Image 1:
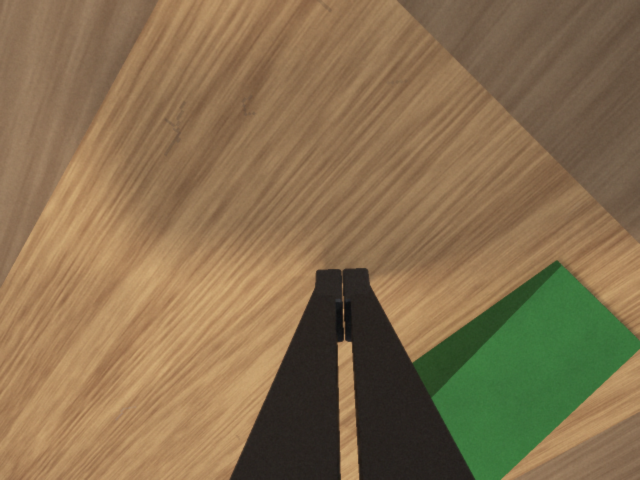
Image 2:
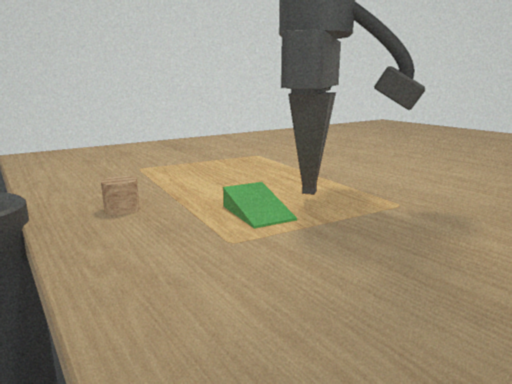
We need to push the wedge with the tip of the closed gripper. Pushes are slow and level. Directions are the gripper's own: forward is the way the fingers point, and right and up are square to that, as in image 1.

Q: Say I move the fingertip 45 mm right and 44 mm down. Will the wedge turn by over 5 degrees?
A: No.
